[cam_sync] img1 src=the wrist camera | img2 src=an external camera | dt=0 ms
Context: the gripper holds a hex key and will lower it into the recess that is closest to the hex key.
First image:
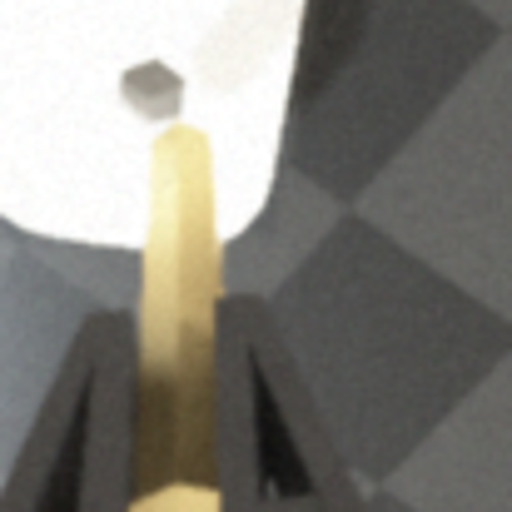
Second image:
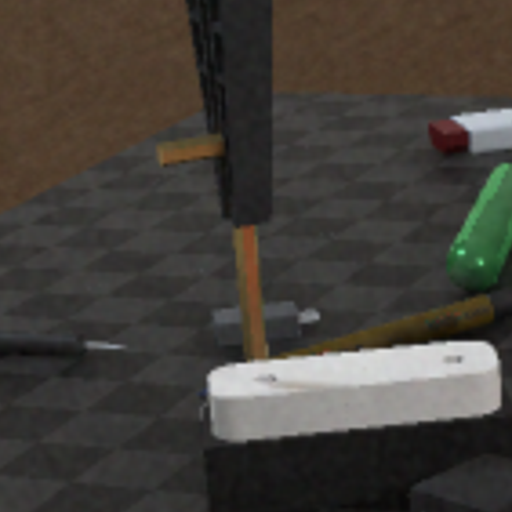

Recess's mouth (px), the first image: (151, 92)
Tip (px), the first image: (182, 150)
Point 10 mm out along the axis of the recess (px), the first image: (147, 135)
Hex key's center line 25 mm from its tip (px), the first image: (183, 281)
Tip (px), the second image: (256, 358)
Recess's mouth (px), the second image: (265, 379)
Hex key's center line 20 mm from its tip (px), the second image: (250, 288)
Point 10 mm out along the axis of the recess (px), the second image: (262, 344)
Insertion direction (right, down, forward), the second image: [0.07, 0.97, 0.25]
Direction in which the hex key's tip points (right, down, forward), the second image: [0.06, 0.96, 0.26]
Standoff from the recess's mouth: 7.2 mm
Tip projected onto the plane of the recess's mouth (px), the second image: (258, 383)
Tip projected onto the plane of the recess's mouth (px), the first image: (184, 119)
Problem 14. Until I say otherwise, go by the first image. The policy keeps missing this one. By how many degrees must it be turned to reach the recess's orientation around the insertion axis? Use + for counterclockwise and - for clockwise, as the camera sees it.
-17°
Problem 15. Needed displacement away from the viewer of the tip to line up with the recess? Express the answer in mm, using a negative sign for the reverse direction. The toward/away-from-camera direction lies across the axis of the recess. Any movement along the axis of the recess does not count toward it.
-2.4
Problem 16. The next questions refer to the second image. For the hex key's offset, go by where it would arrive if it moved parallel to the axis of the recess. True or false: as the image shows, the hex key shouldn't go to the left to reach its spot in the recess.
True
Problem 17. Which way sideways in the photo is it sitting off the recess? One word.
left
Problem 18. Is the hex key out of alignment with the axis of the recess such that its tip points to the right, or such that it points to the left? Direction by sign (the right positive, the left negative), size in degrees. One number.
0
